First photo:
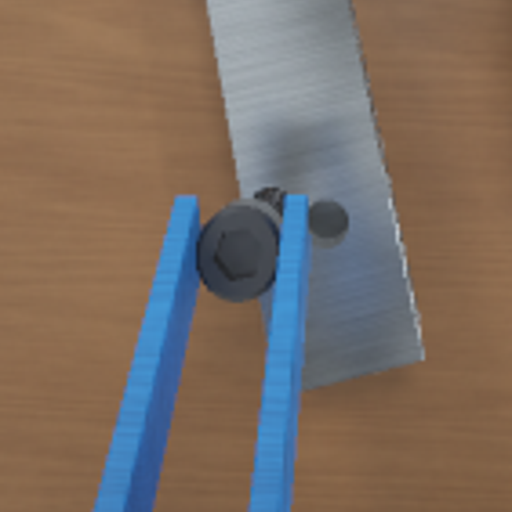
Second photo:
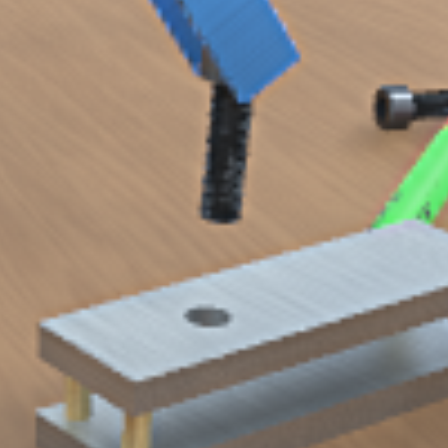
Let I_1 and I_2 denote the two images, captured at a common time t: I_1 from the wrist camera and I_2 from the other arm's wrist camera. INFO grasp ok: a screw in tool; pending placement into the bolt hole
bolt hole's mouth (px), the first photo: [325, 223]
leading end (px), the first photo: [271, 210]
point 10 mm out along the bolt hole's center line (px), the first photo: [322, 237]
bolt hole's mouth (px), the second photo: [207, 316]
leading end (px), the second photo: [219, 217]
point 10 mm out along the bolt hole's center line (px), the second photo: [211, 266]
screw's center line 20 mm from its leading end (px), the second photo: [230, 111]
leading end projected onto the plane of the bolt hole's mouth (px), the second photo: [213, 294]
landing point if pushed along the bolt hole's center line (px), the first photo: [280, 191]
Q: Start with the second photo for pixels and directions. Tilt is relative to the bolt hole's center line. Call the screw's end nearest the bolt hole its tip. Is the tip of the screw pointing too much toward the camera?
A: Yes
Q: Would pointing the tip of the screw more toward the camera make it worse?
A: Yes
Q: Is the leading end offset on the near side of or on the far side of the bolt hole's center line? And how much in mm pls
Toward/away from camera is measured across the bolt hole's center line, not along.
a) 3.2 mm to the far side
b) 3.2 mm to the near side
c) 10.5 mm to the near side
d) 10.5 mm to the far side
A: d
